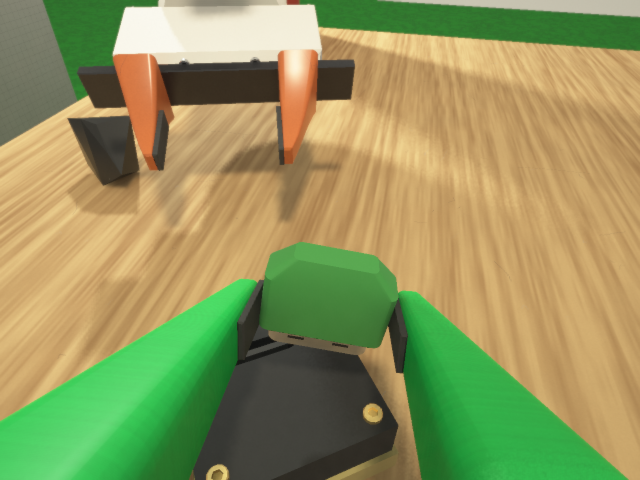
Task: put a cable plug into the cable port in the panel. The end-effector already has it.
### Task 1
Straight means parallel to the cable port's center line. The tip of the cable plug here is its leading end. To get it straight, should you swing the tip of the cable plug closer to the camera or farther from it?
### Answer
farther

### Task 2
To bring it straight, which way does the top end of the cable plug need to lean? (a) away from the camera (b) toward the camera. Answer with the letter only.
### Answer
b

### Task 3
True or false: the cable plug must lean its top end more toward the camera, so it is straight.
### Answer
True

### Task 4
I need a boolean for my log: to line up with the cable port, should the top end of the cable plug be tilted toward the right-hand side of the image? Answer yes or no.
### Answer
no

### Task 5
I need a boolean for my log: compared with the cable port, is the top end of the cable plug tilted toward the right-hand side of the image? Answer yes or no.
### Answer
yes

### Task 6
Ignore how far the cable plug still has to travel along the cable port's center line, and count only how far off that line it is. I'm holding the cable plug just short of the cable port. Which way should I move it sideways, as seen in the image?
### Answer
Left.

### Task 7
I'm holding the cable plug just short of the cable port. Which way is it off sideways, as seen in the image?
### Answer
Right.

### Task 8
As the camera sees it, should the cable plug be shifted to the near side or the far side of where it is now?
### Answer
the far side

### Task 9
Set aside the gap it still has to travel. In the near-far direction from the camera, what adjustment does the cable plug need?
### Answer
Move it farther from the camera.

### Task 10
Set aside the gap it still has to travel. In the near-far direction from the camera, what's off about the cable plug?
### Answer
It's too near the camera.

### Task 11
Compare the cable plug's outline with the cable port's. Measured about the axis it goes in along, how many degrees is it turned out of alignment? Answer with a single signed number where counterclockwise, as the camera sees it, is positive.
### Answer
-28 degrees

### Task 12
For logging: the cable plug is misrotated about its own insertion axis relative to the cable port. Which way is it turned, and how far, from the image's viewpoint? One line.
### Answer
clockwise 28 degrees

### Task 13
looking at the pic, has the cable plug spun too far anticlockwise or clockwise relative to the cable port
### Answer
clockwise
